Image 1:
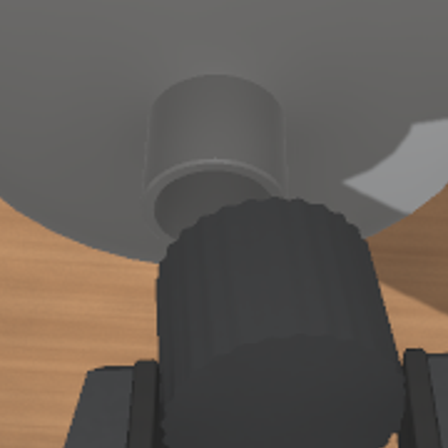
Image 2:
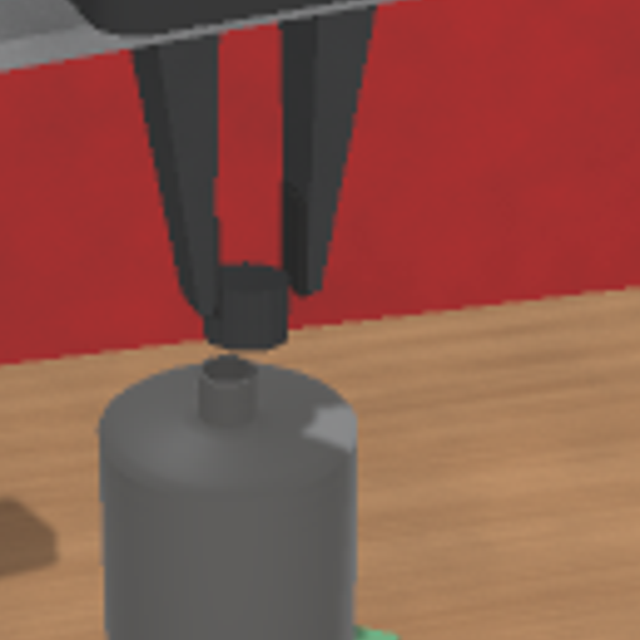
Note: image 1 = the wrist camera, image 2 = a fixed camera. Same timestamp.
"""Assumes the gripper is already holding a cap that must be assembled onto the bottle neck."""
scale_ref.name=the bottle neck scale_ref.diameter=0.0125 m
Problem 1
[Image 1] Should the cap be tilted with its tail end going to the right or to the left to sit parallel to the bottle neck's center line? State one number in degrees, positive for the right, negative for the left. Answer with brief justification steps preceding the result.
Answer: Leading end at (265, 278)
10 mm back along its center line: (280, 380)
If it were straight, that would be at (267, 391)
The difference has a component of 12.8 px to the right
At about 13.89 px/mm, that's 12.8 / 13.89 = 0.9 mm
Its tail end leans asin(0.9 / 10) = 5° that way, so its leading end points to the left
Answer: -5
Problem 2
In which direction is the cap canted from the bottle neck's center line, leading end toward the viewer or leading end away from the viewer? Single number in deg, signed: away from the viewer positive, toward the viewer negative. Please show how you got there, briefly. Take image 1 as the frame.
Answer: Leading end at (265, 278)
10 mm back along its center line: (280, 380)
If it were straight, that would be at (267, 391)
The difference has a component of 9.4 px toward the viewer
At about 7.38 px/mm, that's 9.4 / 7.38 = 1.3 mm
Its tail end leans asin(1.3 / 10) = 7° that way, so its leading end points away from the viewer
Answer: 7
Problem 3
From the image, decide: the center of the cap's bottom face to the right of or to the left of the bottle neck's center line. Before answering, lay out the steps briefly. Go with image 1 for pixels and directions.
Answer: Leading end at (265, 278), bottle neck at (214, 211)
Gap along the axis ≈ 7.0 mm
Pushed straight on, it lands at (263, 210)
Its miss has a component of 48.8 px to the right
Scale that way ≈ 11.88 px/mm
Offset = 48.8 / 11.88 = 4.1 mm
Answer: right
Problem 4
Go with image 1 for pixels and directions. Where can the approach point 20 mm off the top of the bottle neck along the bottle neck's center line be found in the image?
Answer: (209, 431)
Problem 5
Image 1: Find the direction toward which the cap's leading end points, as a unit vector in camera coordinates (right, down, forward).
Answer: [-0.14, -0.59, 0.80]
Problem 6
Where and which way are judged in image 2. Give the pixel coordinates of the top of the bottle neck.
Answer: (227, 369)
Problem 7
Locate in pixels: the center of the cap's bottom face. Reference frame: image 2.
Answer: (245, 336)
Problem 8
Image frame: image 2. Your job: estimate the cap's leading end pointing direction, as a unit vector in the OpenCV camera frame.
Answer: [-0.05, 0.93, 0.36]
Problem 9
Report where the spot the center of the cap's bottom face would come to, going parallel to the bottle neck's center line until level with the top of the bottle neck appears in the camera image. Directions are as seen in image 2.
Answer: (246, 365)
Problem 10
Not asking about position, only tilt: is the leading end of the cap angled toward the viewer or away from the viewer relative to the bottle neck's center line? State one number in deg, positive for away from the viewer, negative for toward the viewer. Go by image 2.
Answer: -9
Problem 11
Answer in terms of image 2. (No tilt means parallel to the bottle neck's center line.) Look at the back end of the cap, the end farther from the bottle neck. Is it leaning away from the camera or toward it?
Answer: Away
